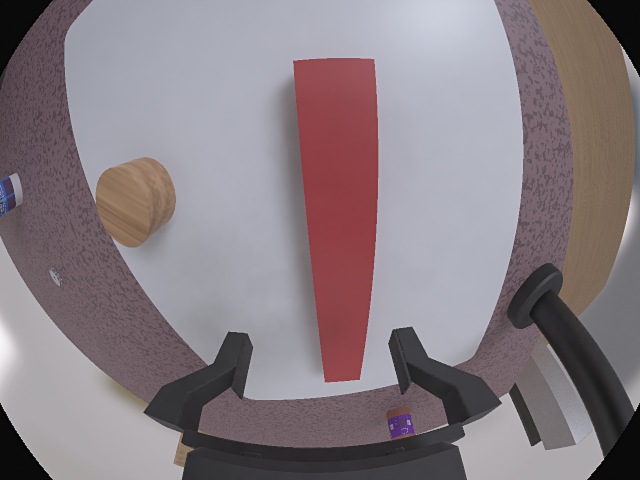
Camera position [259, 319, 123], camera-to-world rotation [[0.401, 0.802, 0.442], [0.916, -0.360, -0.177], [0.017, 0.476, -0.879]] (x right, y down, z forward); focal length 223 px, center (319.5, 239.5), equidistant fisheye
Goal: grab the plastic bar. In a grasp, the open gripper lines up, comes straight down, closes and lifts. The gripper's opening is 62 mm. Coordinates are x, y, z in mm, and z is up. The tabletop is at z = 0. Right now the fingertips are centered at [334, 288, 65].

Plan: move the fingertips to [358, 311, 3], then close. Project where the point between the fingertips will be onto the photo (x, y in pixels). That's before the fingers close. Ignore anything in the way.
[363, 276]

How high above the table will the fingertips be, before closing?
3 mm

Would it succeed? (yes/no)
no

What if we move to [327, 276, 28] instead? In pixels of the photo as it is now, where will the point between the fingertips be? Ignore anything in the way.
[293, 285]

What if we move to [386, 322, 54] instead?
[406, 352]

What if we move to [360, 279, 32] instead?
[323, 323]

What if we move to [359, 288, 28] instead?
[335, 314]

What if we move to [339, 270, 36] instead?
[293, 312]

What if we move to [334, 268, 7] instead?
[291, 275]

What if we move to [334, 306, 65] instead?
[360, 330]
